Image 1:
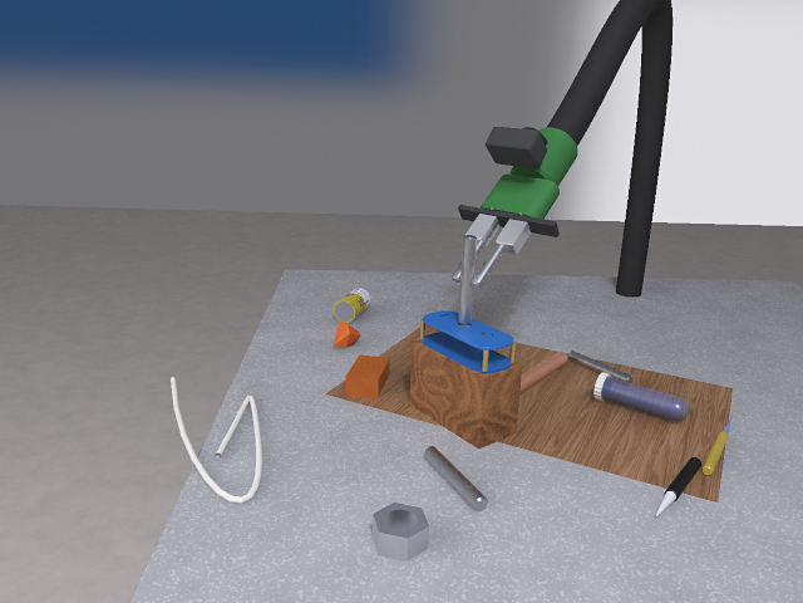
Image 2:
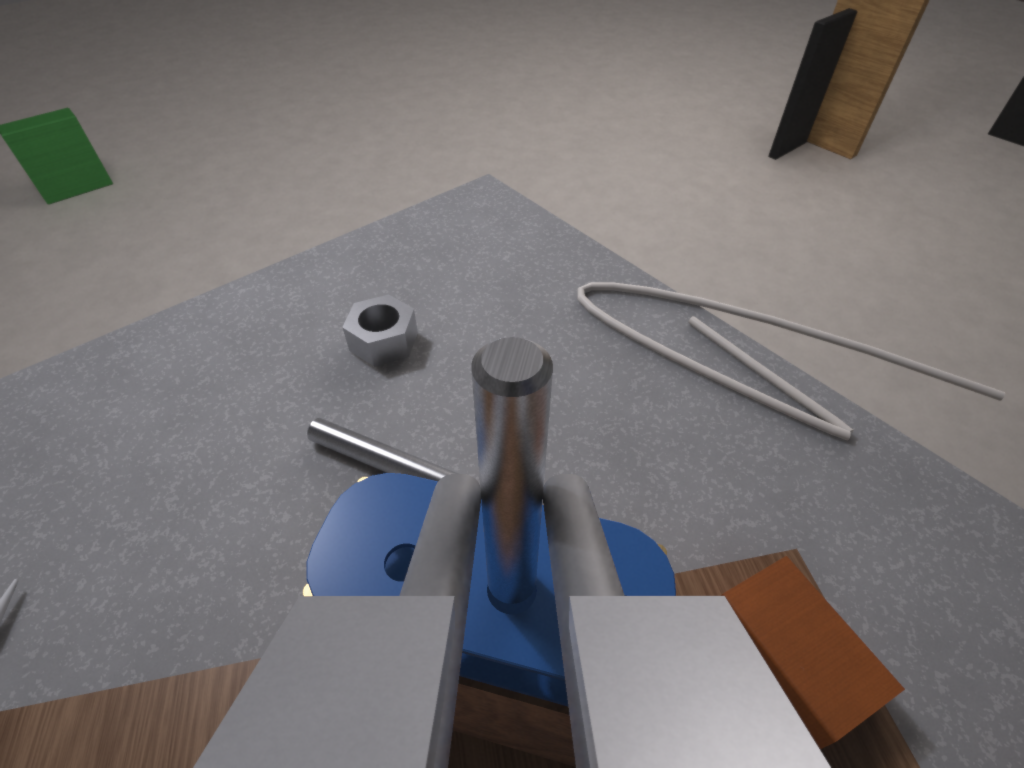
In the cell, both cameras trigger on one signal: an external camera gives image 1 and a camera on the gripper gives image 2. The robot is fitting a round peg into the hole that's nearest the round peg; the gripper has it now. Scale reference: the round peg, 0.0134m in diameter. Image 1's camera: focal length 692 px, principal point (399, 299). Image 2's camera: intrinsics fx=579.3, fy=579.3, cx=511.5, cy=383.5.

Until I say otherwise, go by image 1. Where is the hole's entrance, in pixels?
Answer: (465, 324)
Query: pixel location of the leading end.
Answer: (464, 323)
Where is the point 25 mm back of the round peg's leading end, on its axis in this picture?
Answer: (466, 299)
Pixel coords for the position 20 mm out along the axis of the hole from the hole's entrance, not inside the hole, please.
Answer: (466, 305)
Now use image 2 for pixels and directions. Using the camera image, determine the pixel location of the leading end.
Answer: (511, 581)
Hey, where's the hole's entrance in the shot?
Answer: (511, 589)
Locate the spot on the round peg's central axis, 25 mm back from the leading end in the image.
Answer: (511, 540)
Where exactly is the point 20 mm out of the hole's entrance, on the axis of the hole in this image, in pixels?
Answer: (511, 557)
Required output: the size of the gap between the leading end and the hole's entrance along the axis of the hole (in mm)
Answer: 2
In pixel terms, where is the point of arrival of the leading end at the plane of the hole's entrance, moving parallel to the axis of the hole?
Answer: (511, 584)
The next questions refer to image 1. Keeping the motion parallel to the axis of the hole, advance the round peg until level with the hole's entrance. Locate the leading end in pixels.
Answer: (464, 325)
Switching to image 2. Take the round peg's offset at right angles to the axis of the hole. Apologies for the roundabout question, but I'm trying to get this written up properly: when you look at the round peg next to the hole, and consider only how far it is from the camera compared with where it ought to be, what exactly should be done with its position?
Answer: Move it closer to the camera
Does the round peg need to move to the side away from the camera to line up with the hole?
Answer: No
